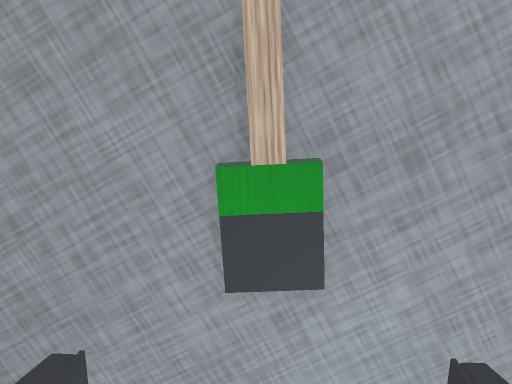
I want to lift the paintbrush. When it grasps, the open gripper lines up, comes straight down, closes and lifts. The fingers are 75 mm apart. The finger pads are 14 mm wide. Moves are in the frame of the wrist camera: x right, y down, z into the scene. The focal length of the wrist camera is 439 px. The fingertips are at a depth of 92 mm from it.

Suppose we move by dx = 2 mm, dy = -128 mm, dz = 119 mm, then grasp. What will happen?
It's held firmly, and lifts cleanly.
